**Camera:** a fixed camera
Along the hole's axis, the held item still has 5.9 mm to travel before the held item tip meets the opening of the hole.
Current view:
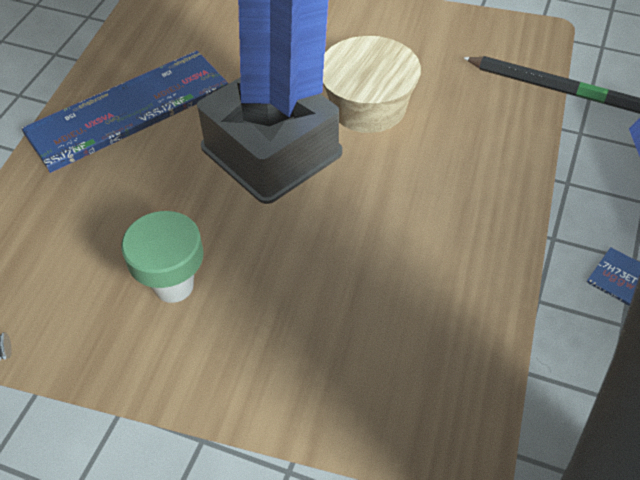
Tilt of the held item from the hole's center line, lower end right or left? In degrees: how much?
4 degrees left
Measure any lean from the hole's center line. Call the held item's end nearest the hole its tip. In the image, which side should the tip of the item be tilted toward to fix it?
Right
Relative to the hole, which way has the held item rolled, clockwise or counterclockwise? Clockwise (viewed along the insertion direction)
Counterclockwise
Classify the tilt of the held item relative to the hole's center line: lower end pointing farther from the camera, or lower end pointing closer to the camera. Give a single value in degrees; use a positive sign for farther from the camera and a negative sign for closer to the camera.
-3
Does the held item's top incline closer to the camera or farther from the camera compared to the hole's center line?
Farther
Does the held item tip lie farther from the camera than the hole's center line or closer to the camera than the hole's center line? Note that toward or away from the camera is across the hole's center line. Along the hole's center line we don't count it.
Farther
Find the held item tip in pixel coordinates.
(279, 91)
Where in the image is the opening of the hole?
(267, 106)
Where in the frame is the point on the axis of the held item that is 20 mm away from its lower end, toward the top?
(279, 58)
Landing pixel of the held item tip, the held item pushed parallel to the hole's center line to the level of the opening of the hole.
(279, 100)
